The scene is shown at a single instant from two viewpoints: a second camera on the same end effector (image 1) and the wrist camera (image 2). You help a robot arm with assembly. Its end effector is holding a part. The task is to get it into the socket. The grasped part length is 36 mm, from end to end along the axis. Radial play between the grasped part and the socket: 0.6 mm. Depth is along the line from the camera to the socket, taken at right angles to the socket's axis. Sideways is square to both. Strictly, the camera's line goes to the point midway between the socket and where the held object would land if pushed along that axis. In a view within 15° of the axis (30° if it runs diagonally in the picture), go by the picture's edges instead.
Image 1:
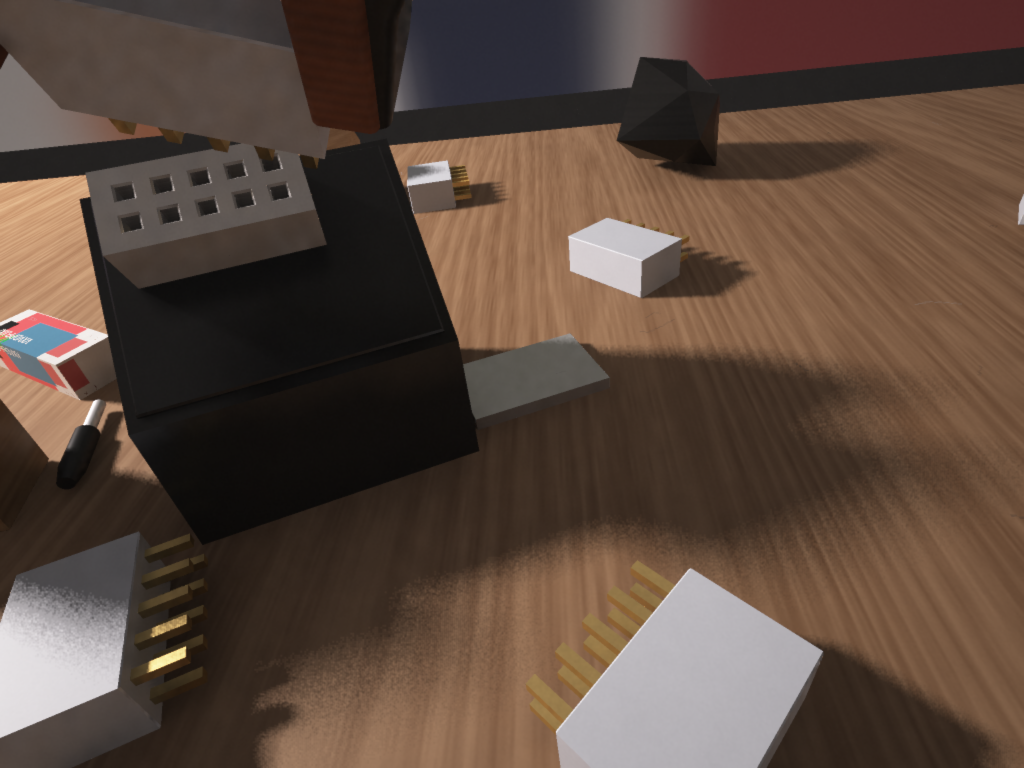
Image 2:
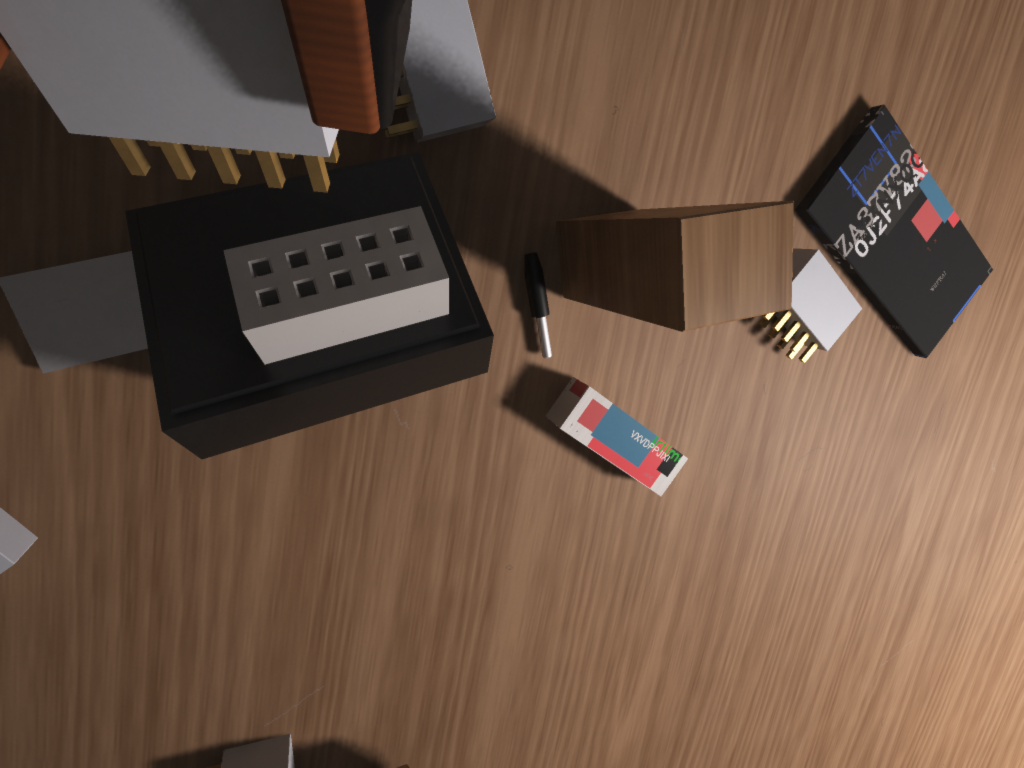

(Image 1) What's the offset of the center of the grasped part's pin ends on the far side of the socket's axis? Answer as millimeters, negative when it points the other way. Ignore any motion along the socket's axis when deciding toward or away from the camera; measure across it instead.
-9
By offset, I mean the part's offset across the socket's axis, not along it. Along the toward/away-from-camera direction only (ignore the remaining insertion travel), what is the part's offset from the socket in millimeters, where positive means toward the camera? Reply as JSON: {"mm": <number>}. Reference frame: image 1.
{"mm": 9}
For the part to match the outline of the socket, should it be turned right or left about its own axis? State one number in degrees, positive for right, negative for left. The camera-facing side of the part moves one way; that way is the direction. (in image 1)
25
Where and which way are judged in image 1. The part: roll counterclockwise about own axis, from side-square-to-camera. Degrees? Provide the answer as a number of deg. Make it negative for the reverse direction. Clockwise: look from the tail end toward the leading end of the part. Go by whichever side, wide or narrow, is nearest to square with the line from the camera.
-34
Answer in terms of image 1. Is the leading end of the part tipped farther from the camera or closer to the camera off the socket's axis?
Farther
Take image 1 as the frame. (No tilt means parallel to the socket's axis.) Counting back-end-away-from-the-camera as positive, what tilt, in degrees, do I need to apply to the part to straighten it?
7 degrees
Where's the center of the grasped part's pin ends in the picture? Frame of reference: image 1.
(226, 126)
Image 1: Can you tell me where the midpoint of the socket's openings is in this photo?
(203, 191)
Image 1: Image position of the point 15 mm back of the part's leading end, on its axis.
(198, 71)
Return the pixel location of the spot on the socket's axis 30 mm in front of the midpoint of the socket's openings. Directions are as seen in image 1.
(141, 92)
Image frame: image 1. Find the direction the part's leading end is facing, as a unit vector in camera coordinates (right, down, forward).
[-0.19, 0.16, 0.97]
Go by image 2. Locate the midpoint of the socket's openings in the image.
(337, 264)
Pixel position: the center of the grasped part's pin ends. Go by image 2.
(238, 164)
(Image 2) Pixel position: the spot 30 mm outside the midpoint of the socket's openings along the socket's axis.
(309, 165)
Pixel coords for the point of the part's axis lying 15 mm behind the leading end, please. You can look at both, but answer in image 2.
(206, 86)
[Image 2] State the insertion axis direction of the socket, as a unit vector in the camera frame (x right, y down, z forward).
[-0.11, 0.40, 0.91]
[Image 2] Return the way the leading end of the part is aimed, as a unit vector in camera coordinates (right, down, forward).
[-0.07, 0.51, 0.86]
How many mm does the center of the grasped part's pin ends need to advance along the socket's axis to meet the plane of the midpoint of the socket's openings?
26 mm
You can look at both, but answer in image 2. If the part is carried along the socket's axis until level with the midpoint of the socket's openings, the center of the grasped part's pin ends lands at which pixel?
(277, 251)
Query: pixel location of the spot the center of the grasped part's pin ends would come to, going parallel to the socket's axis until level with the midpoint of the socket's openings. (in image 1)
(263, 206)
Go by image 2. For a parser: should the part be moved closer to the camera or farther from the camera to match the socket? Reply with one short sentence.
It should be moved closer to the camera.
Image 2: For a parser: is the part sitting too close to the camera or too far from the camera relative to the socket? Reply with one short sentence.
It is too far from the camera.
